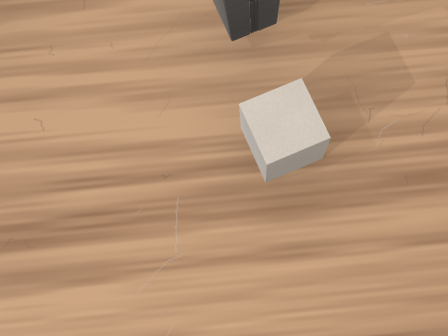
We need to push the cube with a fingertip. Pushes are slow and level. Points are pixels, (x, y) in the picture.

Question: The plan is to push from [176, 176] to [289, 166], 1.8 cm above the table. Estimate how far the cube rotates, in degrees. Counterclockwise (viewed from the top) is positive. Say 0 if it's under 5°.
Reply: 27
